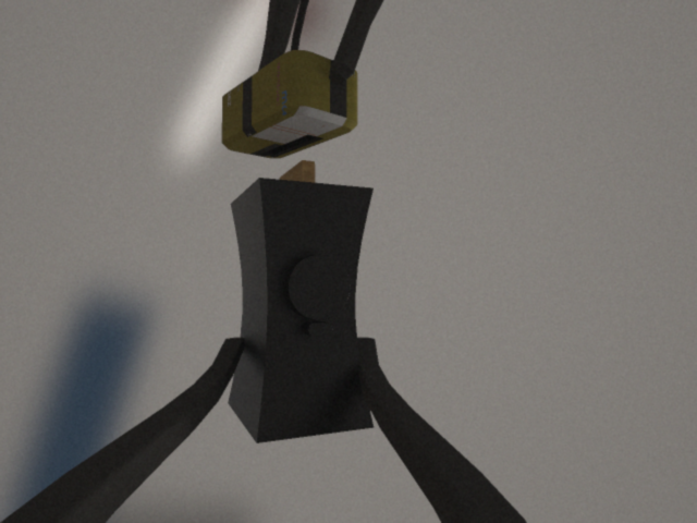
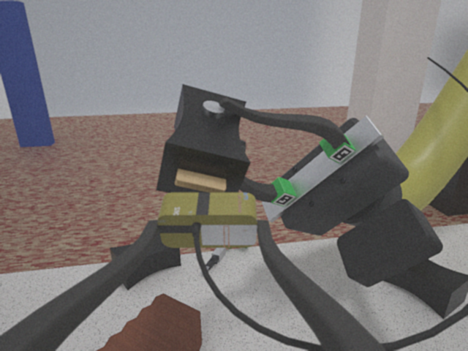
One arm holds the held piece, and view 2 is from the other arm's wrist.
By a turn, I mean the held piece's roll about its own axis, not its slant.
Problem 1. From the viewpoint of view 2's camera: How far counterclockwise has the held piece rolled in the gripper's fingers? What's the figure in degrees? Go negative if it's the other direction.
22
